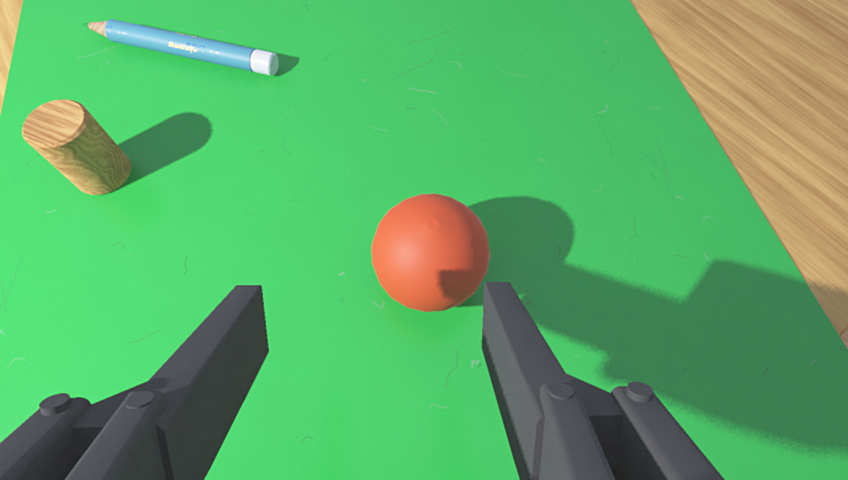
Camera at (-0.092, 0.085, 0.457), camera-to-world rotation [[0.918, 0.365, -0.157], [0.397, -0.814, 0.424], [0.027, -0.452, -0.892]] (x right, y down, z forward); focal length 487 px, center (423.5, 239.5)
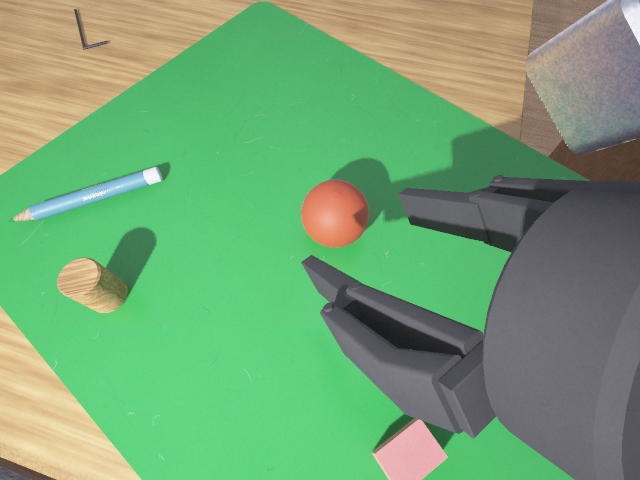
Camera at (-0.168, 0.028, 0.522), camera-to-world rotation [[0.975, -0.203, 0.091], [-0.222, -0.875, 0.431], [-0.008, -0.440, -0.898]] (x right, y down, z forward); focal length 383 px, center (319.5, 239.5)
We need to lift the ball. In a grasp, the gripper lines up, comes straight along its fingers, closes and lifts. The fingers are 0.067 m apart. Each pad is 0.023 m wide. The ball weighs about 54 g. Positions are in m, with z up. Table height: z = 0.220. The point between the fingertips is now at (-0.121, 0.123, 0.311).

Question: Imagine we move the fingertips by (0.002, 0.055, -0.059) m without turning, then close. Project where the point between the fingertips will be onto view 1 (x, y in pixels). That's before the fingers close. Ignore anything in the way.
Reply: (439, 255)

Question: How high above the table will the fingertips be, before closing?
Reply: 0.032 m

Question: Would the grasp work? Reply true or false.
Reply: true
